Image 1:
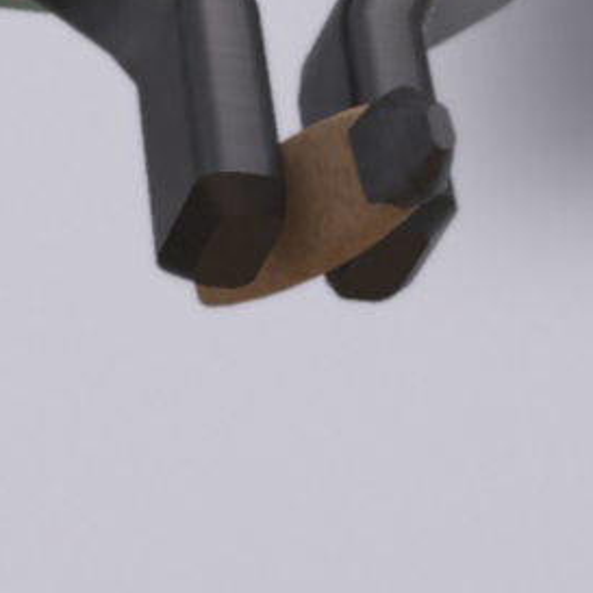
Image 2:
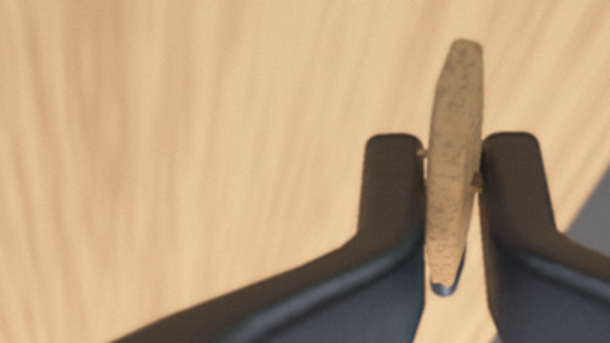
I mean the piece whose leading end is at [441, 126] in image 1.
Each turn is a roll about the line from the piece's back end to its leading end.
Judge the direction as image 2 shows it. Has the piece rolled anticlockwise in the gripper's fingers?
No

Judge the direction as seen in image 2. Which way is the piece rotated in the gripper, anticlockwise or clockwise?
Clockwise
